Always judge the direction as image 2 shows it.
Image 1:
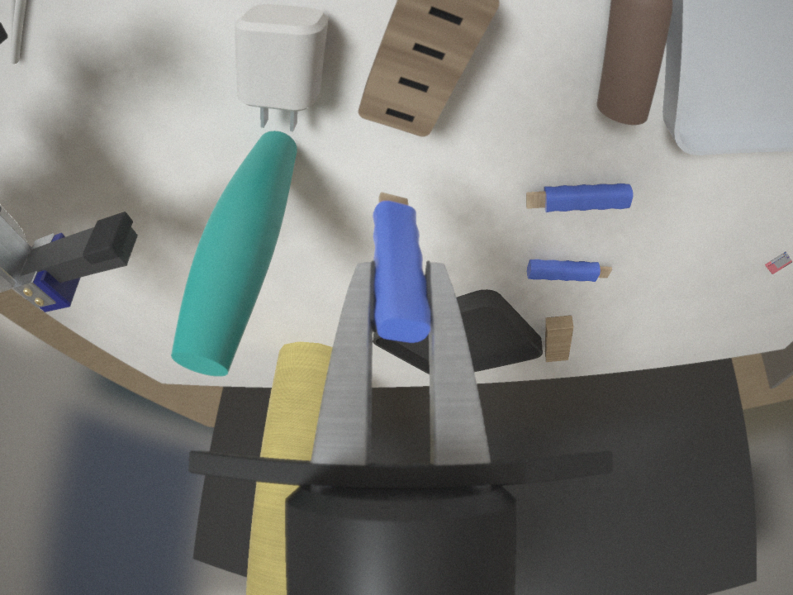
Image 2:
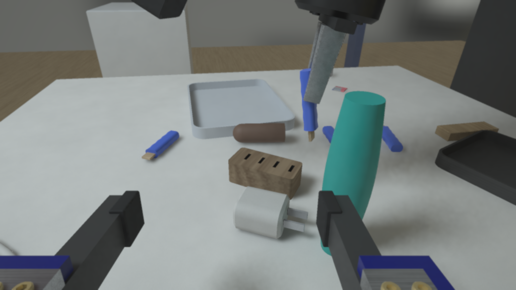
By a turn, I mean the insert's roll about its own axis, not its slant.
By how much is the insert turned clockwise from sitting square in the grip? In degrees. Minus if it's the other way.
+20
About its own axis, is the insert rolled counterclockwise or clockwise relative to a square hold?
Clockwise
